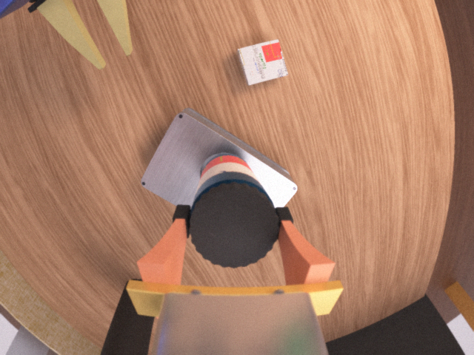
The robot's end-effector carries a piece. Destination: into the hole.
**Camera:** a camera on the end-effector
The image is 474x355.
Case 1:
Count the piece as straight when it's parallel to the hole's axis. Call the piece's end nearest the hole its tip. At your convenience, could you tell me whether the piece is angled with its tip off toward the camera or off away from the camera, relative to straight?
Away

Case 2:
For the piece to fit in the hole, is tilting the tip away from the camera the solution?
No

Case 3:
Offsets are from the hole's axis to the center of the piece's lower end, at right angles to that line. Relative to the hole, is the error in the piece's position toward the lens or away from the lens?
Toward the lens

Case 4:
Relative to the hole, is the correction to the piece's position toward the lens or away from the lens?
Away from the lens

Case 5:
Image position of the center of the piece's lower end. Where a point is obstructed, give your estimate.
(226, 178)

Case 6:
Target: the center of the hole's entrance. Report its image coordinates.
(223, 175)

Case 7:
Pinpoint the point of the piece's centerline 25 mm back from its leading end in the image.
(227, 183)

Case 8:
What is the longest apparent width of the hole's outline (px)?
48

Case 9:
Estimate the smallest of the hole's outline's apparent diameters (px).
44

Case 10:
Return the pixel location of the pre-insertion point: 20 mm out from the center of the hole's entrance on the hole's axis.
(223, 182)

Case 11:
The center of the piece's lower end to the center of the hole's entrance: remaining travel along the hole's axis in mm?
Unclear from this far: probably 0 to 20 mm. A closer look would settle it.

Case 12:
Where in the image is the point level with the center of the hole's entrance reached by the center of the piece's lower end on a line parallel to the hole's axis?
(226, 172)

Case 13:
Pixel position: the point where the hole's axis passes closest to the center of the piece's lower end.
(223, 181)
